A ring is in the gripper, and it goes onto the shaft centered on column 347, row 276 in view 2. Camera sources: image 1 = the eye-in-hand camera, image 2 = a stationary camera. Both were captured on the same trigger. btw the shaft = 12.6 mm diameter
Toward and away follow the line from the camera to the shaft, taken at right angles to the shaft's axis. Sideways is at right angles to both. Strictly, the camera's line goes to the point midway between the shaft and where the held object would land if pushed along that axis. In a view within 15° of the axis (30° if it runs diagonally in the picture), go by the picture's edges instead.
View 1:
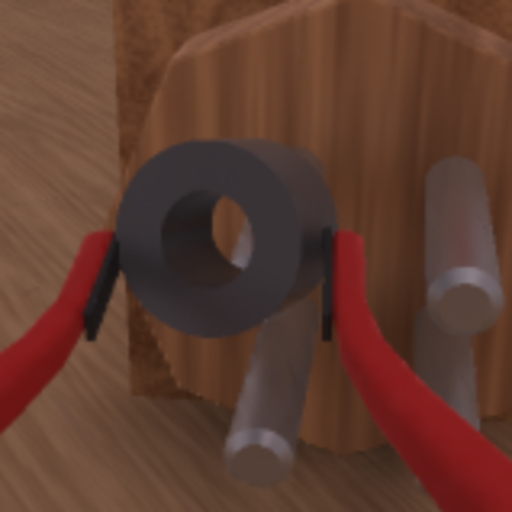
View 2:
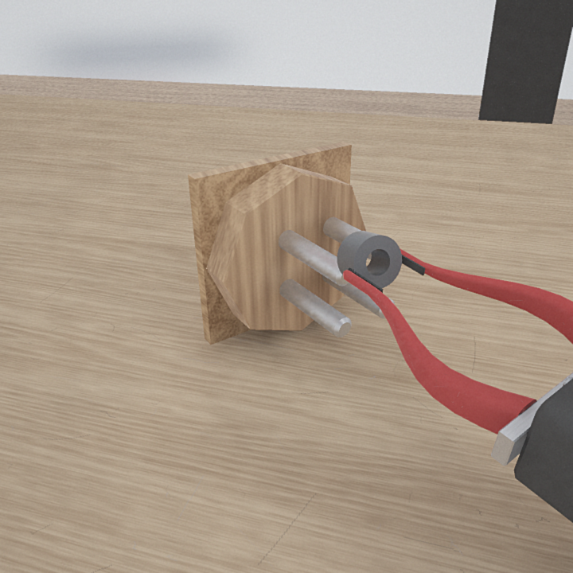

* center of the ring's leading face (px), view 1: [252, 226]
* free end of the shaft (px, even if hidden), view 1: [258, 293]
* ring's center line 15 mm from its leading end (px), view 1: [215, 237]
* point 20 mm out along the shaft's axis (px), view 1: [239, 354]
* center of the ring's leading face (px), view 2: [360, 256]
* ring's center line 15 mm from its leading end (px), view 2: [374, 261]
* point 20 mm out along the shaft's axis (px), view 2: [372, 292]
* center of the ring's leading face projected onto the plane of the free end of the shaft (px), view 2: [348, 250]
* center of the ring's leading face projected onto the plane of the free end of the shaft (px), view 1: [260, 205]

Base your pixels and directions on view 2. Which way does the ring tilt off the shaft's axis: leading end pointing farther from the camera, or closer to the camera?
farther

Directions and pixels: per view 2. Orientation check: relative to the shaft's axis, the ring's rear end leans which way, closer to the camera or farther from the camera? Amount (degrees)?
closer, 19 degrees

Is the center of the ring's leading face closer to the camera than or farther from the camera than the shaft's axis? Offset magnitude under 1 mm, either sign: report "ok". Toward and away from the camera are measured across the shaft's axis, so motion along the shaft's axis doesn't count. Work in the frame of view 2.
closer

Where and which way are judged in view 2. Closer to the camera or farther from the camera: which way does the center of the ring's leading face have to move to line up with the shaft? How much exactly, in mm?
farther, 9 mm

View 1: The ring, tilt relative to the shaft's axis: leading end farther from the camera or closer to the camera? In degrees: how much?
farther, 12 degrees

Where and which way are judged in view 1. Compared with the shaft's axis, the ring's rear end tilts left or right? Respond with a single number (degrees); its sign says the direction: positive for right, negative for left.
-16

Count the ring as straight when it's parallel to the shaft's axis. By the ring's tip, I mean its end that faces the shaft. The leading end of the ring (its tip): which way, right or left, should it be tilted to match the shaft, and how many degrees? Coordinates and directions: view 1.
Left, 16°
